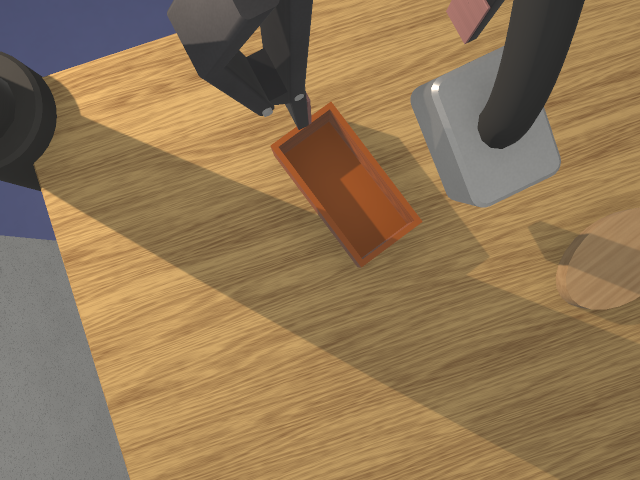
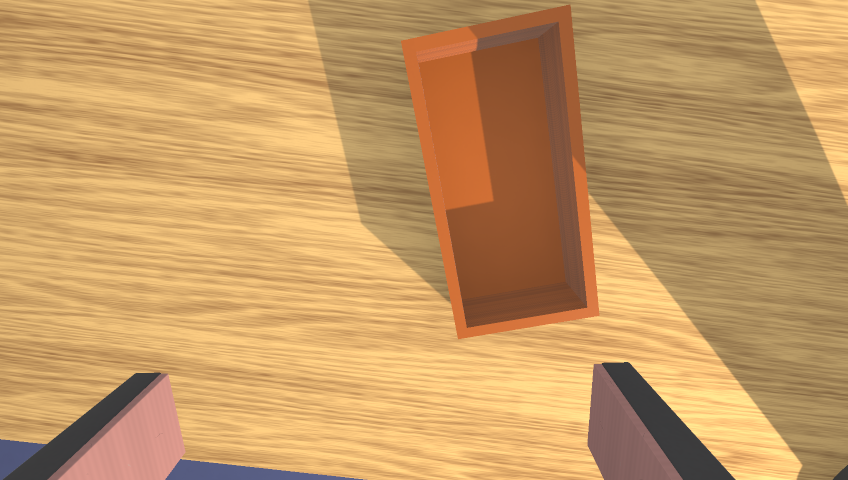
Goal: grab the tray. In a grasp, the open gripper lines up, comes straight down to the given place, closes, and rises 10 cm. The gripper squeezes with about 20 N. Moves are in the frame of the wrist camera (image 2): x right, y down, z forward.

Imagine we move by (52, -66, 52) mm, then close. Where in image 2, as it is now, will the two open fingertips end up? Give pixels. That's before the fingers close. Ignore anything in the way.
(408, 169) and (679, 159)

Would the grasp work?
Yes.

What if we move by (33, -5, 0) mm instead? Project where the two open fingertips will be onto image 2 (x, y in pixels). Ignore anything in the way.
(319, 393) and (734, 384)
